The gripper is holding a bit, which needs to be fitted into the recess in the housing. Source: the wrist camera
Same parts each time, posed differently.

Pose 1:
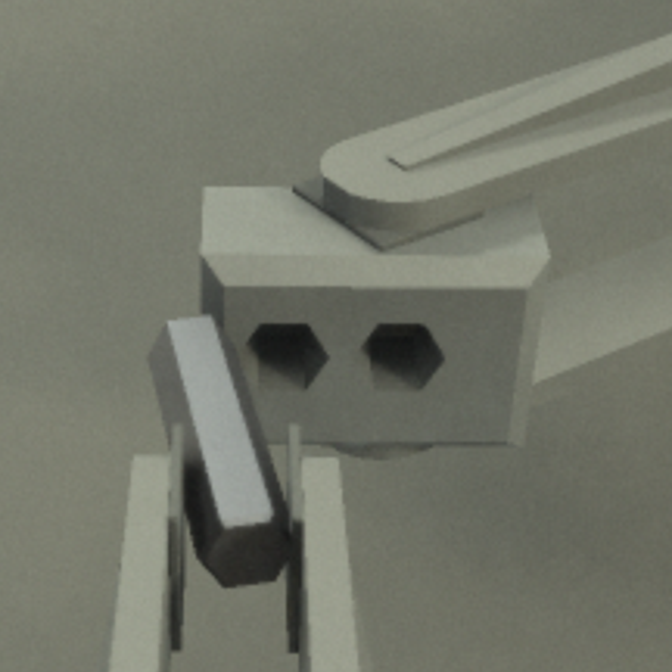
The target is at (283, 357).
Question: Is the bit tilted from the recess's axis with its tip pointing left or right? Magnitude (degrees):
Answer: left, 10.1°
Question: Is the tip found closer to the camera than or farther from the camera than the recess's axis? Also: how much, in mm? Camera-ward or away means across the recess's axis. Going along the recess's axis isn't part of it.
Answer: closer, 2 mm
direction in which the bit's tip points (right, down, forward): [-0.18, -0.60, 0.78]
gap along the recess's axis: 1 mm

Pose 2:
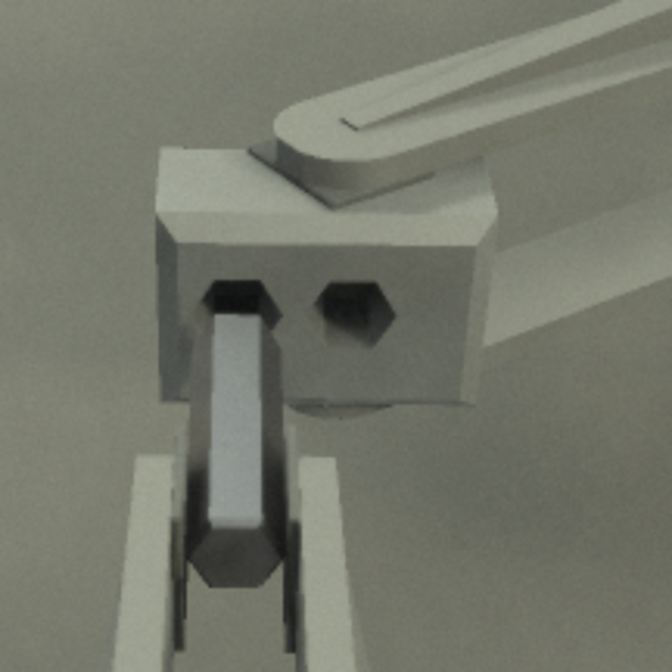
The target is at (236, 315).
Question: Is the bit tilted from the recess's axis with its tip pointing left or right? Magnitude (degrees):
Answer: 0.0°
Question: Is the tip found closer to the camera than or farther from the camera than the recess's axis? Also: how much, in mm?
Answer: 0 mm
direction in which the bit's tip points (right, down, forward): [-0.01, -0.62, 0.78]
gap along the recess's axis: 6 mm

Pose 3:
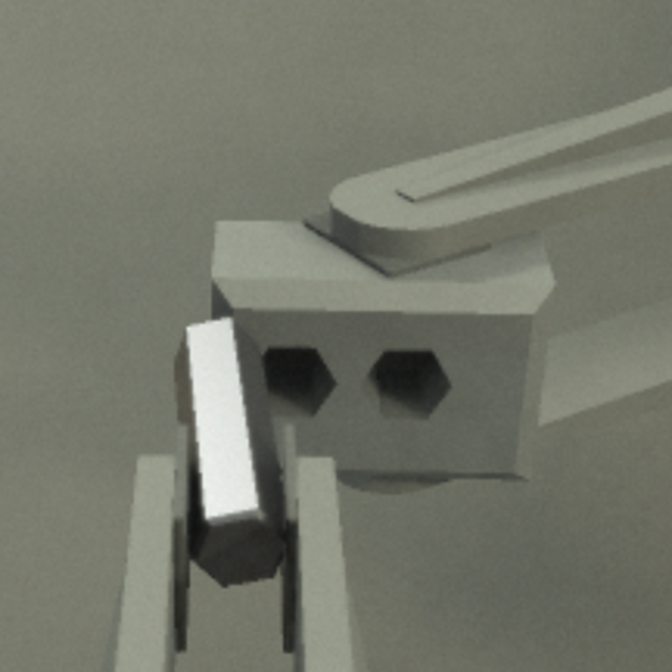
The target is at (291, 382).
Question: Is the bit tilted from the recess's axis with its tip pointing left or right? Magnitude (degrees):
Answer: left, 5.9°
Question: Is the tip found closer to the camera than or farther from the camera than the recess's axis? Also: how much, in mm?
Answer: closer, 4 mm
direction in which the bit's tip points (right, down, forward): [-0.08, -0.59, 0.81]
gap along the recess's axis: 1 mm

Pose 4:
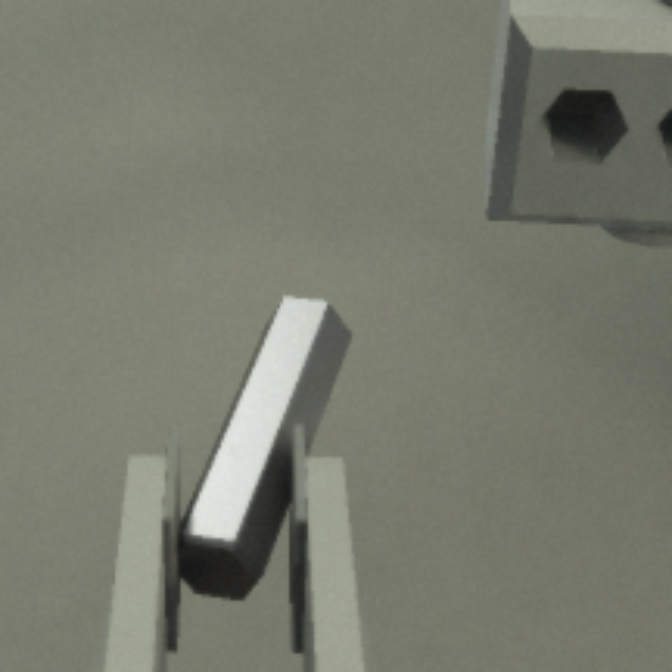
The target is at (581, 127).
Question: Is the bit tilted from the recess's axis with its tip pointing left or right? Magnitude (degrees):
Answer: right, 11.8°
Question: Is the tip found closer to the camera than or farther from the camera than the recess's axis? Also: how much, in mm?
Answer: farther, 11 mm
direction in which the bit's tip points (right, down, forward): [0.27, -0.70, 0.65]
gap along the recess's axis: 20 mm

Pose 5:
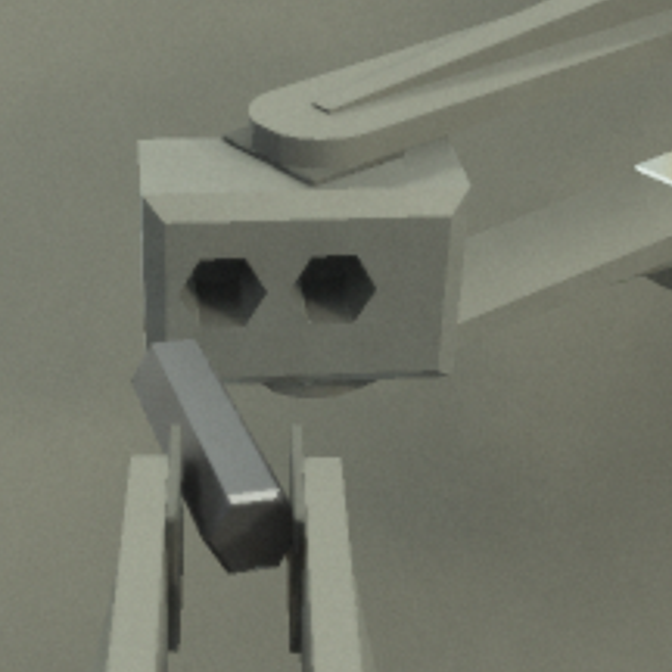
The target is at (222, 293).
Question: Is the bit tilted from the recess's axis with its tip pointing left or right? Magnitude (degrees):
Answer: left, 10.1°
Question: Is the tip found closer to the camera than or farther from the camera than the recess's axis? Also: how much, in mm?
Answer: farther, 2 mm
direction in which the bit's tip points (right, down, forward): [-0.25, -0.48, 0.84]
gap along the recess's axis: 12 mm

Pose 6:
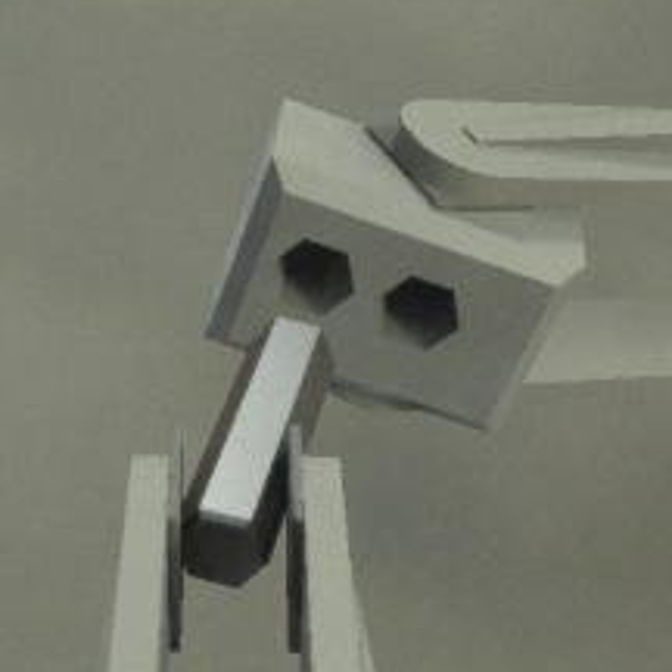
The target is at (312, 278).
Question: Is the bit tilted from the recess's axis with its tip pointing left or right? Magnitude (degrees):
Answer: right, 6.8°
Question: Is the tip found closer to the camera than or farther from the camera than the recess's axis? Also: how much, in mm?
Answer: farther, 3 mm
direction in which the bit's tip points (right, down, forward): [0.21, -0.59, 0.78]
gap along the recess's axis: 11 mm

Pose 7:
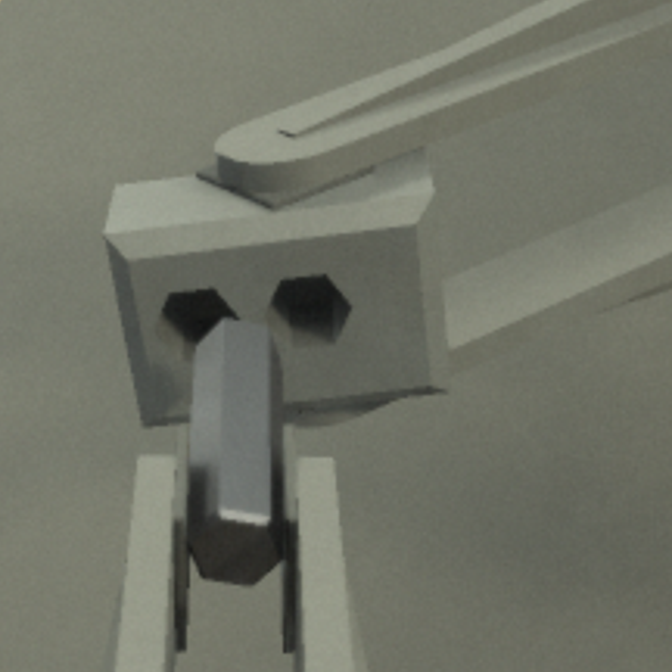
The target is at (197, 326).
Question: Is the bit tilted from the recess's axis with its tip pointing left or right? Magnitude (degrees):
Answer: left, 0.9°
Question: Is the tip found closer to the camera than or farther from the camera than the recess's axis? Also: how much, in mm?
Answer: closer, 2 mm
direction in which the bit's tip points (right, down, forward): [0.00, -0.59, 0.81]
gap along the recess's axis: 9 mm

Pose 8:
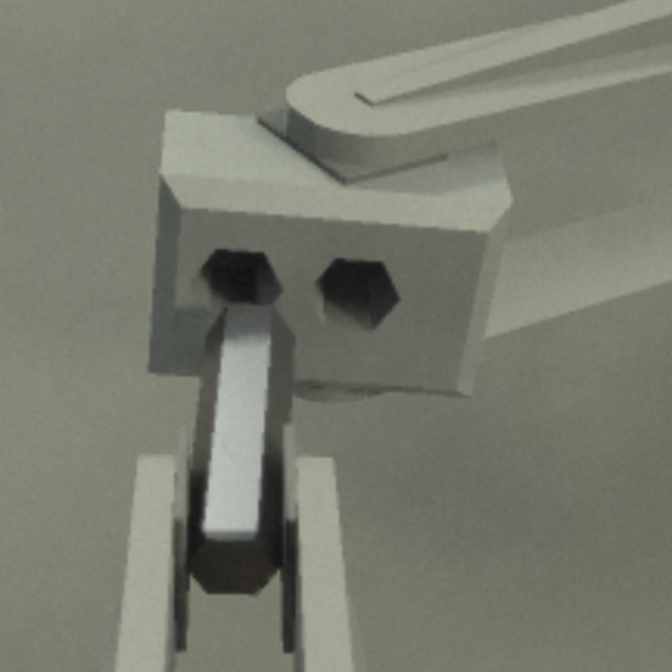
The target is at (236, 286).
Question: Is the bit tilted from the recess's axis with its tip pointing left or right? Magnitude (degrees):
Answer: right, 3.1°
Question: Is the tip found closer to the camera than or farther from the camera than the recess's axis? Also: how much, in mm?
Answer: farther, 4 mm
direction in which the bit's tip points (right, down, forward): [0.05, -0.68, 0.73]
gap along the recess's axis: 3 mm
